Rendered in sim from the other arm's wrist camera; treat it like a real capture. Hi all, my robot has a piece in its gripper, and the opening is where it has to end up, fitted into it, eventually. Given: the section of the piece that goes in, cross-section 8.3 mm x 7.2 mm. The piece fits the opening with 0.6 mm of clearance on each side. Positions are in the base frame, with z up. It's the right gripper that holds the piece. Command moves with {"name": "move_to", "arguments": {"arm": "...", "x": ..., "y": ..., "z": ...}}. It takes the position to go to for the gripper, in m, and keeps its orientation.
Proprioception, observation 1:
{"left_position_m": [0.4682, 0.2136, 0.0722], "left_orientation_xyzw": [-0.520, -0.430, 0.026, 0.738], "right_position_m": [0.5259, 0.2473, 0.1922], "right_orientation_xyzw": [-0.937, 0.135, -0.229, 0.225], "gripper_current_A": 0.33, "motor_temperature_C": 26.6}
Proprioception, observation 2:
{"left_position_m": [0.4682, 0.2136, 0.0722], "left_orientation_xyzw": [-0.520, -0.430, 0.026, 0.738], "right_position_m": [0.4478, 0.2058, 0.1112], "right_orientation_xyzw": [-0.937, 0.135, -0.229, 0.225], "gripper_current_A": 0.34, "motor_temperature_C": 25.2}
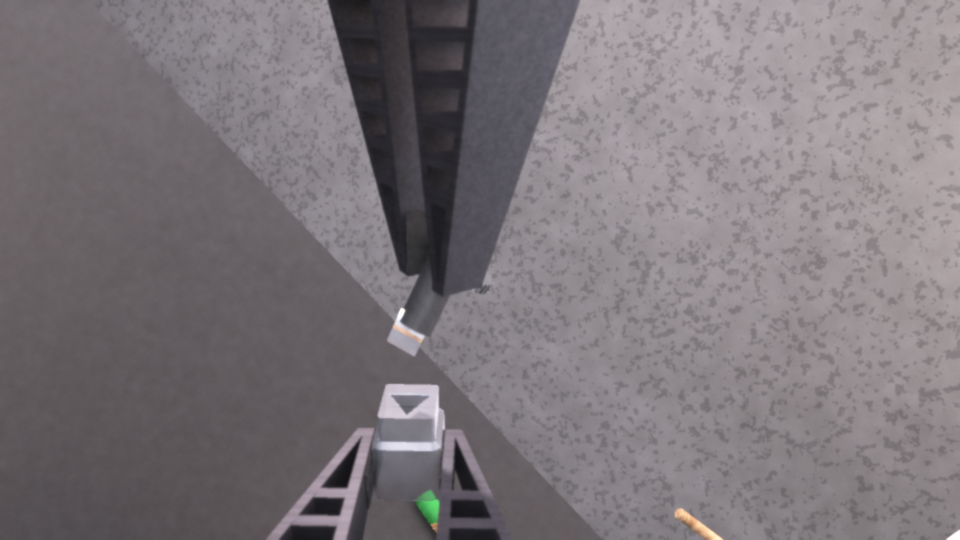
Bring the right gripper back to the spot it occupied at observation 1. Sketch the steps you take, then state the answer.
Now at [0.4478, 0.2058, 0.1112]
Move by [0.0781, 0.0415, 0.0810]
x: 0.4478 + 0.0781 = 0.5259
y: 0.2058 + 0.0415 = 0.2473
z: 0.1112 + 0.0810 = 0.1922
So: {"name": "move_to", "arguments": {"arm": "right", "x": 0.5259, "y": 0.2473, "z": 0.1922}}
